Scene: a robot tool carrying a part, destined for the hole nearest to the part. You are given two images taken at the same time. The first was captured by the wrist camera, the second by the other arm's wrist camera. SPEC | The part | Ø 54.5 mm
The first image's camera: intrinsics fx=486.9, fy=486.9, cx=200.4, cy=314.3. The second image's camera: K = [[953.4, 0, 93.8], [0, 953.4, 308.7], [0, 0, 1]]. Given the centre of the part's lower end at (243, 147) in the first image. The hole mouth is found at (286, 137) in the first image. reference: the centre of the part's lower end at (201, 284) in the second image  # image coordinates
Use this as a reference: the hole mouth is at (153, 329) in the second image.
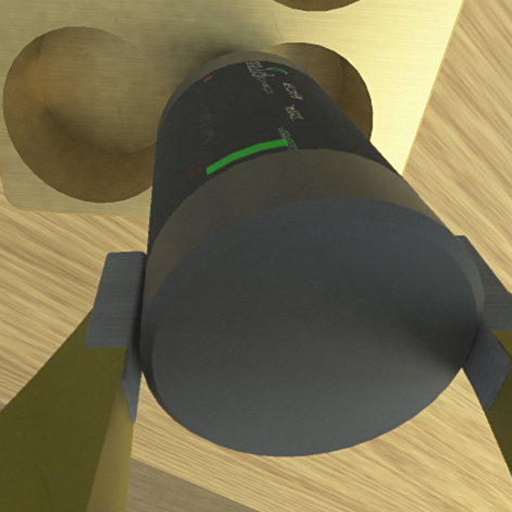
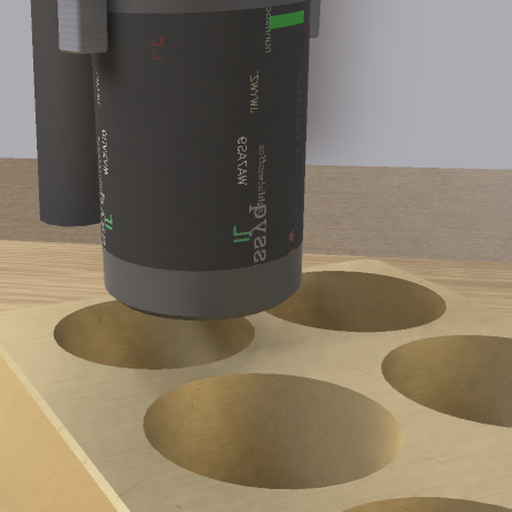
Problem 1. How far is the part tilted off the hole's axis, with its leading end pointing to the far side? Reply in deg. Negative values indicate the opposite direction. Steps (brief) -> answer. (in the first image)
Leading end at (243, 147)
50 mm back along its center line: (268, 225)
If it were straight, that would be at (257, 232)
The difference has a component of 3.7 px to the near side
At about 3.71 px/mm, that's 3.7 / 3.71 = 1.0 mm
Its tail end leans asin(1.0 / 50) = 1° that way, so its leading end points to the far side
=> 1

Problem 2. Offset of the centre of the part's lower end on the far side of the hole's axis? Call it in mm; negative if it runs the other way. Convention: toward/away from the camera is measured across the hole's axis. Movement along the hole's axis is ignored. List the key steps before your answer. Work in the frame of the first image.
The first image: leading end at (243, 147), hole at (286, 137)
The second image: leading end at (201, 284), hole at (153, 329)
Let g be the gap along the axis, d the offset away from the first image's camera, and s the offset to the right in the first image
s ≈ -13.6 mm
In the first image it looks -2.2 mm out along the axis: 0.39 g + 0.92 d + 0.09 s = -2.2
In the second image it looks 12.6 mm out along the axis: 0.93 g + 0.25 d - 0.26 s = 12.6
Solving: g = 11.3 mm, d = -5.9 mm
=> -5.9

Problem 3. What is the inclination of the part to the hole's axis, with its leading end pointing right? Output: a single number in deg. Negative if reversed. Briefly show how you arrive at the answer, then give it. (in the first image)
Leading end at (243, 147)
50 mm back along its center line: (268, 225)
If it were straight, that would be at (257, 232)
The difference has a component of 12.1 px right
At about 4.37 px/mm, that's 12.1 / 4.37 = 2.8 mm
Its tail end leans asin(2.8 / 50) = 3° that way, so its leading end points left
=> -3
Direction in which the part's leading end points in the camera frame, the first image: [-0.04, -0.63, 0.78]
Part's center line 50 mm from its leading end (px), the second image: (199, 105)
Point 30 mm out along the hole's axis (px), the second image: (152, 225)
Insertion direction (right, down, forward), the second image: [0.03, 0.94, 0.34]
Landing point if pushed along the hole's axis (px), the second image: (201, 322)
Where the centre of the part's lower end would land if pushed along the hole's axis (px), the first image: (241, 134)

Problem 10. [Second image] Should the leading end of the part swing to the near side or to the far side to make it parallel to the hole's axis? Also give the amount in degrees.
Near side, 3 deg

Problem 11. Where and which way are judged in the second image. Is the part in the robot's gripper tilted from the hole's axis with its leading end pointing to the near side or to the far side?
Far side
